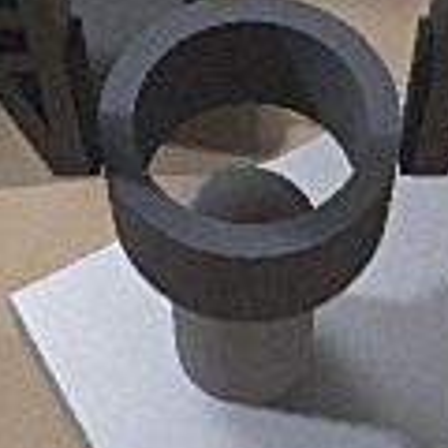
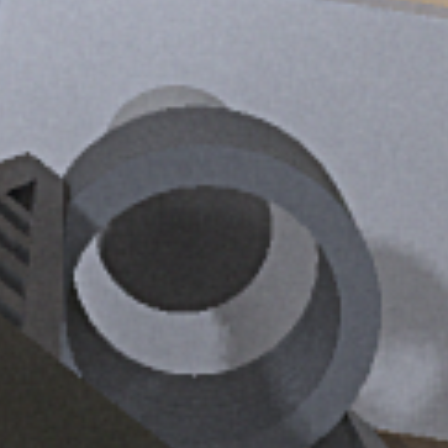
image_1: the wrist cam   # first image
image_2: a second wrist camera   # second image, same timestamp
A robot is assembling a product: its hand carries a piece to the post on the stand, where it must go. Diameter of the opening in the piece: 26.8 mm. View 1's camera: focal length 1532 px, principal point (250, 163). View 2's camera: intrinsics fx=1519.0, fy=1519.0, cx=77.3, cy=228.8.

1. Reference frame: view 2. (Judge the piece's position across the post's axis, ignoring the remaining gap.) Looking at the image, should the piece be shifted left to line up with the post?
Yes
